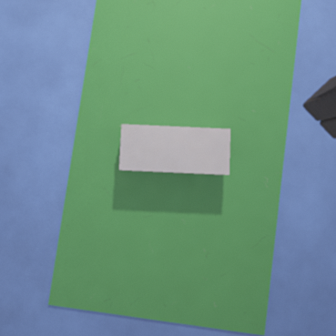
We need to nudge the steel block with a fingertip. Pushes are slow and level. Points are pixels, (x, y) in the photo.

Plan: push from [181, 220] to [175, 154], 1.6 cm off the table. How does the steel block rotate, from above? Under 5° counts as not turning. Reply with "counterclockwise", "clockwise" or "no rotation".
no rotation
